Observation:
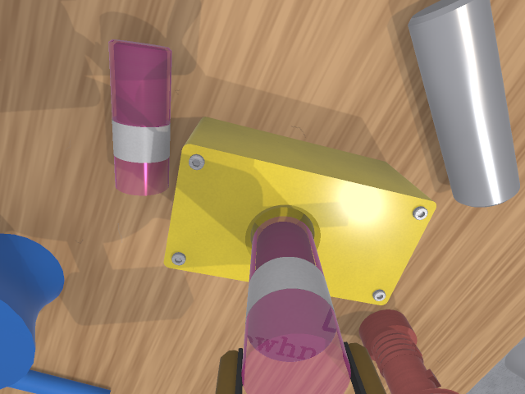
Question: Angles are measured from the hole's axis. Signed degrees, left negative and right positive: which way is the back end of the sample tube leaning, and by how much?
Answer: -2°
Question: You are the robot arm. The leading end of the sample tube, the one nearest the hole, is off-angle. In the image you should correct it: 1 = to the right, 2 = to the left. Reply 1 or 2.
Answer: 2
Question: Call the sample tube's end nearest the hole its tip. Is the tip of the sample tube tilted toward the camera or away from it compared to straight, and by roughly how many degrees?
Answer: Away from the camera, 4°
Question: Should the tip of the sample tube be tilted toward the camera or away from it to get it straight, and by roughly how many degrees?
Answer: Toward the camera, 4°
